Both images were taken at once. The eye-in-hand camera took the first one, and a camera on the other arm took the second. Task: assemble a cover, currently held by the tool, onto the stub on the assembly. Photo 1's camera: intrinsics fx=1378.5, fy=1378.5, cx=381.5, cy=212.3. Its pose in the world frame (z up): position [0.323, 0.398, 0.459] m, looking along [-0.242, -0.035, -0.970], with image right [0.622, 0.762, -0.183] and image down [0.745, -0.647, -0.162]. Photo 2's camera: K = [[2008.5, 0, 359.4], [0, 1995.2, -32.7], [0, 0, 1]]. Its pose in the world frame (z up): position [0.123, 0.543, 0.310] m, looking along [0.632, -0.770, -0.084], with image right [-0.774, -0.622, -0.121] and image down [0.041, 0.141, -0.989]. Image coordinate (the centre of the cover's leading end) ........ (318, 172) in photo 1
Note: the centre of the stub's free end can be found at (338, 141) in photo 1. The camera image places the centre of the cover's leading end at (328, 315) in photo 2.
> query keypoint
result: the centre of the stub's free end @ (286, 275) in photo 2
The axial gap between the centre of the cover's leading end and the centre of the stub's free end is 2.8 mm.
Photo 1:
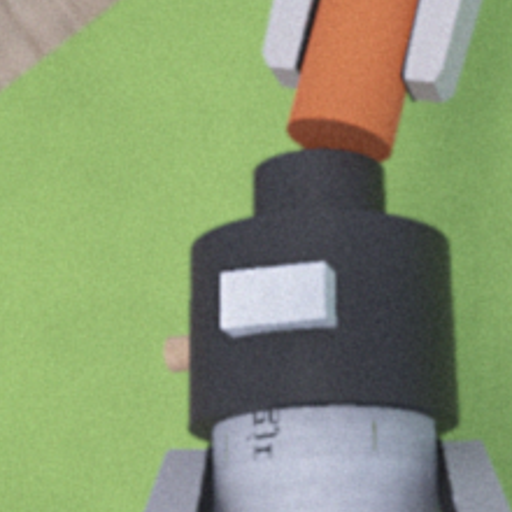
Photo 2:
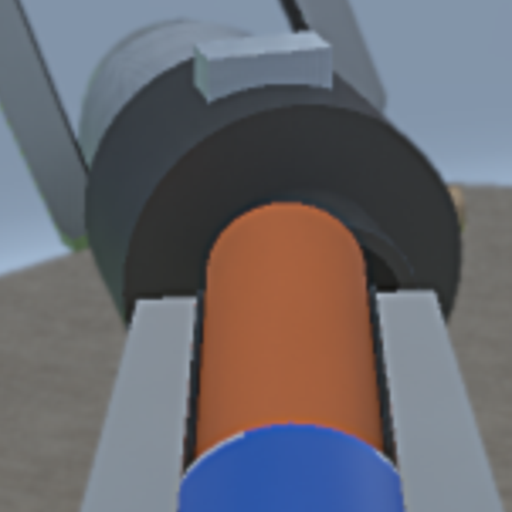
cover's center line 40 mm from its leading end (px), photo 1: (324, 430)
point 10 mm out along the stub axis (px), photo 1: (323, 202)
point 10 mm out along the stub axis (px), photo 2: (285, 235)
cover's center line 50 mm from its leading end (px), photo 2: (222, 173)
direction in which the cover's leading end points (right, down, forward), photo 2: [0.29, 0.20, -0.94]
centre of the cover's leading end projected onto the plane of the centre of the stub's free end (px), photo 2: (329, 327)
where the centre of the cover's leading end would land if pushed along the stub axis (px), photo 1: (323, 155)

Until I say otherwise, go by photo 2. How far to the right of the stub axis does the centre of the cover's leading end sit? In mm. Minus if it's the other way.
4

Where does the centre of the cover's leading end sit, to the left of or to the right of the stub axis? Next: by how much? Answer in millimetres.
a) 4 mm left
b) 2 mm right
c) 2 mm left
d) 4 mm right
d

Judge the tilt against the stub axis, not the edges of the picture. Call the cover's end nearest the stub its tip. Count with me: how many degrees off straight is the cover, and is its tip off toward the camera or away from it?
4 degrees, toward the camera.

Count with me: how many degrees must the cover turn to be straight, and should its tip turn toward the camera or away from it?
4 degrees, away from the camera.

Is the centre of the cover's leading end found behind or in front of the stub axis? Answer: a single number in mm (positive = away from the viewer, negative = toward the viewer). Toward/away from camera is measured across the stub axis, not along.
6

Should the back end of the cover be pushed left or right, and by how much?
Right, 14°

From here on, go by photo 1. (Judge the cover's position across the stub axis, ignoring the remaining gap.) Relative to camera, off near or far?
Far

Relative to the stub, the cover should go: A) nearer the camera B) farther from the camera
A
